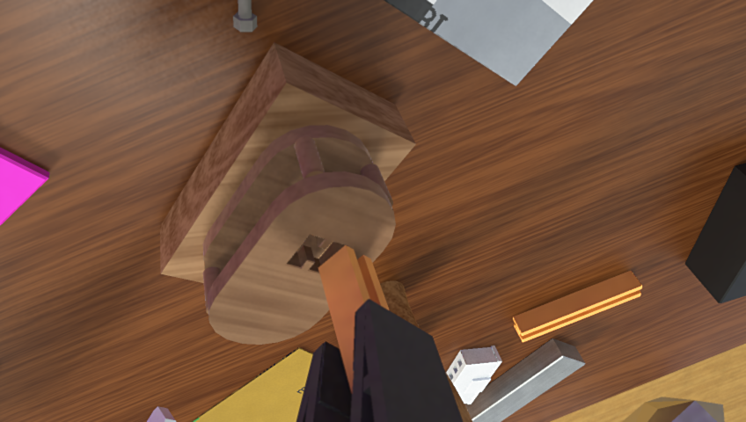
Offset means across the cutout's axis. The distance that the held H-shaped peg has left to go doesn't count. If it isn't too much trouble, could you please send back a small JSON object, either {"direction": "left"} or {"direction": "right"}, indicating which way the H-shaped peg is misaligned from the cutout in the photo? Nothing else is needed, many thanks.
{"direction": "right"}
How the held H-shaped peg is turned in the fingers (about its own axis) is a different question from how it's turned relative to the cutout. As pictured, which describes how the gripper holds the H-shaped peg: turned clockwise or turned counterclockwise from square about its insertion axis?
It's held turned clockwise from square.
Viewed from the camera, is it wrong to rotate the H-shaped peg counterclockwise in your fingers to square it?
No
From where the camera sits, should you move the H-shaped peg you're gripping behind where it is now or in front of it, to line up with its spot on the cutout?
In front
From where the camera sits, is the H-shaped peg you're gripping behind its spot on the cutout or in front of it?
Behind
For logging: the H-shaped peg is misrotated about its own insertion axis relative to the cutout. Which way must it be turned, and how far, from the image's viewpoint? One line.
counterclockwise 11 degrees
